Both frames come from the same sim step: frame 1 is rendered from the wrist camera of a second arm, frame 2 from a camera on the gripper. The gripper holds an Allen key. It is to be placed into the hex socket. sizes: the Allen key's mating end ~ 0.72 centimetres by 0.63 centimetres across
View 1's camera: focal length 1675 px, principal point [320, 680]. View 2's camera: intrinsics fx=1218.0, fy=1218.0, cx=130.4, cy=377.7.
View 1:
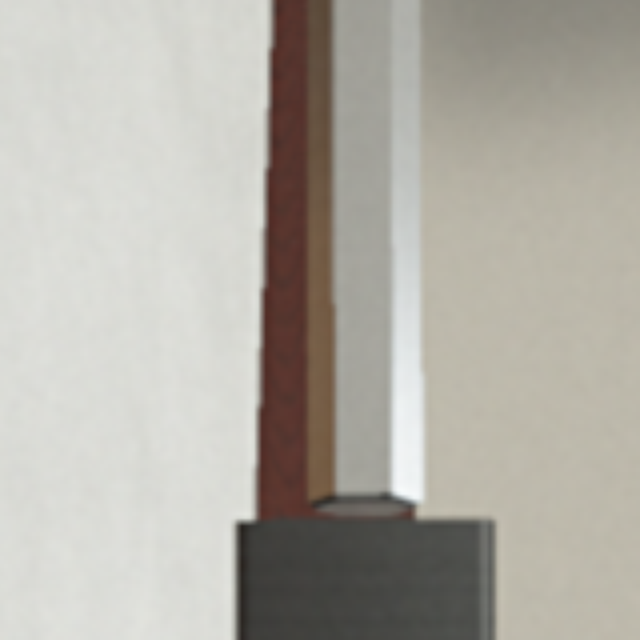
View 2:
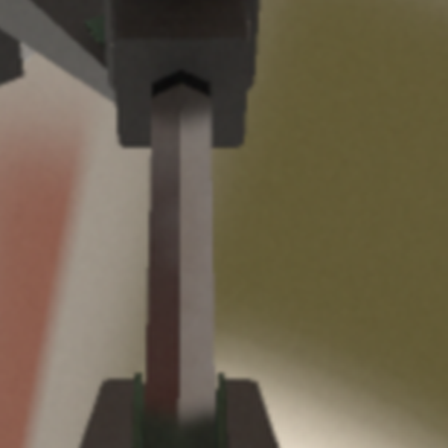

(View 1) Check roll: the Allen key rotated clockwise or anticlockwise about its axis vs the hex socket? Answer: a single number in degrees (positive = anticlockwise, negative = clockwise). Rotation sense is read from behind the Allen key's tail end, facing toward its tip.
0

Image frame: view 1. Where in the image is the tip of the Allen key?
[364, 508]

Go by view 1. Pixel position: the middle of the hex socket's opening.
[364, 537]

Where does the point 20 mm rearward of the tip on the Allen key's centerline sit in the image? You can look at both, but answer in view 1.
[363, 201]

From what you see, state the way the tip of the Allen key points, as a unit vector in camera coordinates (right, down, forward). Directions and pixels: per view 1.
[0.00, 1.00, -0.07]

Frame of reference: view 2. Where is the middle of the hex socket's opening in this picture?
[181, 96]

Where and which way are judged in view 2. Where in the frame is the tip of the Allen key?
[181, 107]

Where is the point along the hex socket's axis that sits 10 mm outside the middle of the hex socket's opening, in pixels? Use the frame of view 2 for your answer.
[180, 160]

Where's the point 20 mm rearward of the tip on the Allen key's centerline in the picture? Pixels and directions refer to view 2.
[180, 244]

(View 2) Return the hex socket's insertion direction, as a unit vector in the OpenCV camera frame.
[0.03, -0.81, 0.58]

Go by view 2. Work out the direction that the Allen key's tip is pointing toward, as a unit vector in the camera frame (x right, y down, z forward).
[0.03, -0.81, 0.58]

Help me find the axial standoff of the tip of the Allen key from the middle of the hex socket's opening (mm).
1.9

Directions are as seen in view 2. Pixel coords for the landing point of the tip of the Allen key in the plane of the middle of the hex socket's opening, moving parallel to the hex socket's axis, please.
[181, 96]

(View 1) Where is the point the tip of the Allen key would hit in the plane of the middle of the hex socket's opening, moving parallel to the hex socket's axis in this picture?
[364, 537]
